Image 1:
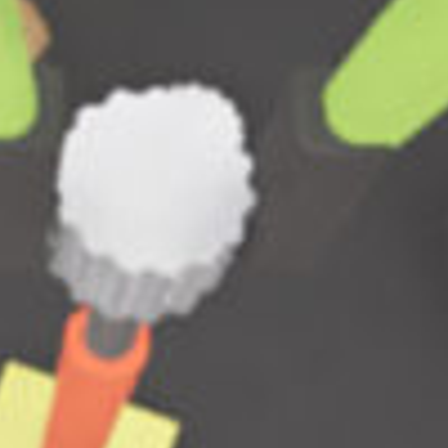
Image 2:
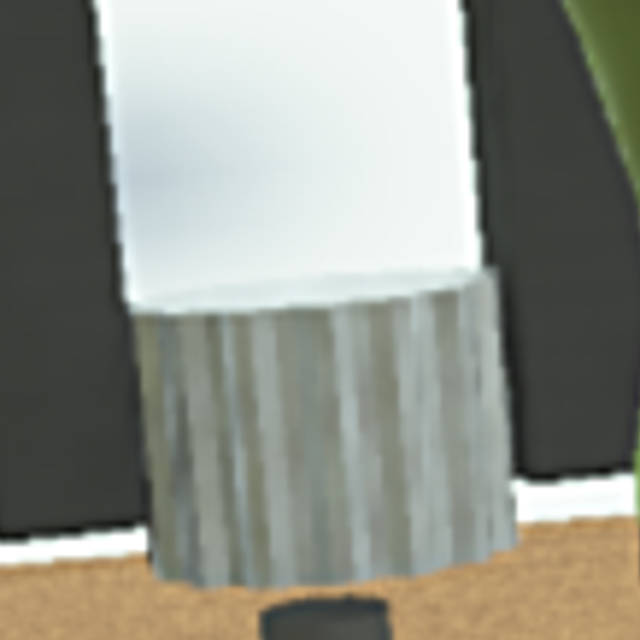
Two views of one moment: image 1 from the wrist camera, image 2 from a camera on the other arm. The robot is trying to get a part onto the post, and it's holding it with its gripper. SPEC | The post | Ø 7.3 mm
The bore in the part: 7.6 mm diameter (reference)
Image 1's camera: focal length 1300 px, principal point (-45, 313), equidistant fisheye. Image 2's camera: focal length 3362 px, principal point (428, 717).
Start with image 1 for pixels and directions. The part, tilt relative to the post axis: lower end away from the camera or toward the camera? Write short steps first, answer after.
If it were straight, the part would be seen about 26° from end-on
It's seen about 24° from end-on
Its top leans 26 - 24 = 2° toward the camera, so its lower end points away from the camera
=> away
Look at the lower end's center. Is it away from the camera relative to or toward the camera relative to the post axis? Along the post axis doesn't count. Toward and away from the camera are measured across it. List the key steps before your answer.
Image 1: lower end at (135, 234), post at (140, 238)
Image 2: lower end at (334, 554), post at (323, 609)
Let g be the gap along the axis, d the offset away from image 1's camera, and s the offset to the right in image 1
s ≈ -0.7 mm
In image 1 it looks 0.2 mm out along the axis: 0.44 g + 0.9 d = 0.2
In image 2 it looks 2.9 mm out along the axis: 0.98 g - 0.21 d + 0.04 s = 2.9
Solving: g = 2.7 mm, d = -1.1 mm
=> toward
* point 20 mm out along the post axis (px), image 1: (167, 152)
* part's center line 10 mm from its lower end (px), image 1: (148, 197)
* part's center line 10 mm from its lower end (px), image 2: (318, 371)
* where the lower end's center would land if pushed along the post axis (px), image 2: (339, 603)
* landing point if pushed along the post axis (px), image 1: (132, 245)
